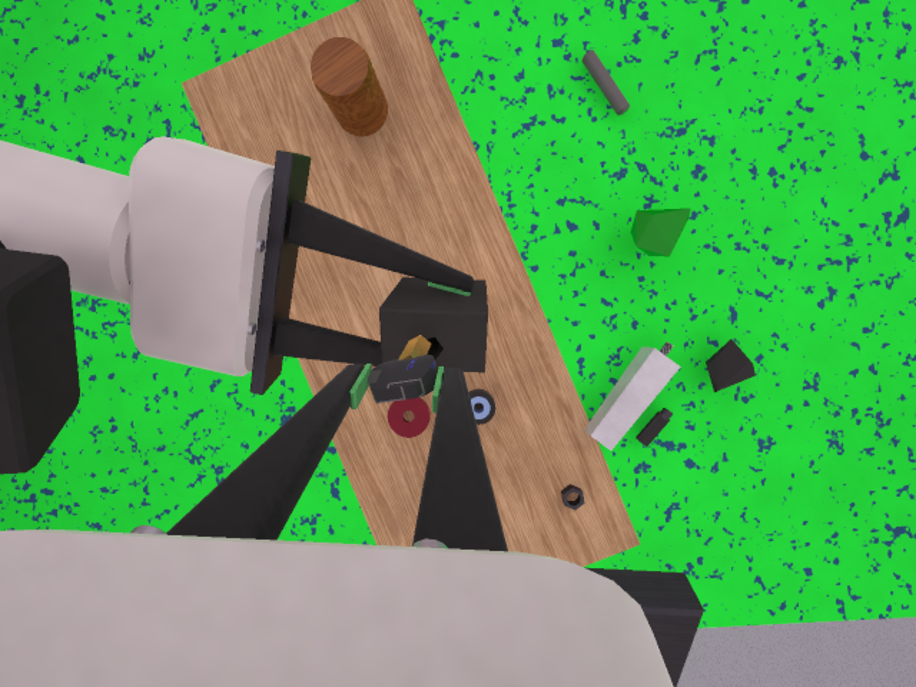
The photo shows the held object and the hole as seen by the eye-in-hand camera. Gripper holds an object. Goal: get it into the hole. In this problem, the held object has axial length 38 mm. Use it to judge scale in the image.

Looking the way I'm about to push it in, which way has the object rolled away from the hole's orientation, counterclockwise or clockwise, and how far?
Counterclockwise, 13.4°.
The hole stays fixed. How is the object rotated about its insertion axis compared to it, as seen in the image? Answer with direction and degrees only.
counterclockwise 13.4 degrees
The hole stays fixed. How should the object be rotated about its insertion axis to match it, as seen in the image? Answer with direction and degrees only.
clockwise 13.4 degrees
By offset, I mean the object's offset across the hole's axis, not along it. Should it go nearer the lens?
No
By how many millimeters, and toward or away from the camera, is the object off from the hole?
2.3 mm toward the camera.
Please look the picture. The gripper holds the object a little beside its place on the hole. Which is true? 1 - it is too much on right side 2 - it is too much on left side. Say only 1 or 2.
2
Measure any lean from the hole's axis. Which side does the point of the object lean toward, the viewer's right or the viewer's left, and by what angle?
The viewer's right, 3.0°
